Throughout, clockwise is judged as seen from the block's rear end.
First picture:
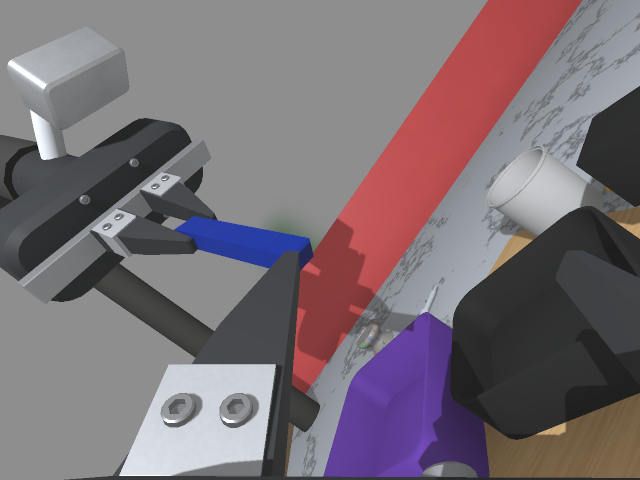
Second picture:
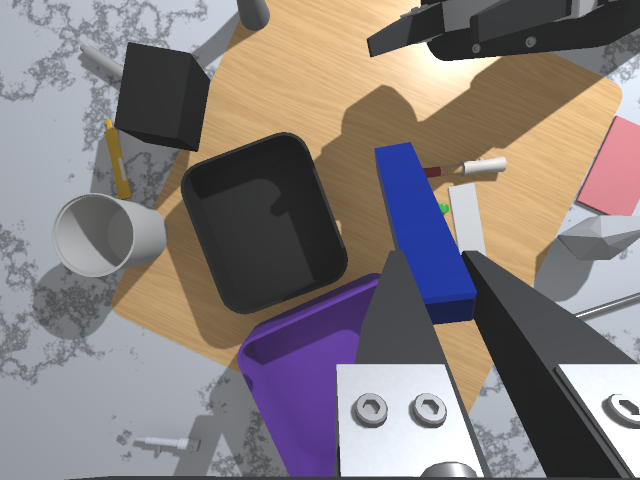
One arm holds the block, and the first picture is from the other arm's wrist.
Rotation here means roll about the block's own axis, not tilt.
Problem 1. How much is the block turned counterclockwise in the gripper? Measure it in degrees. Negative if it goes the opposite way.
11
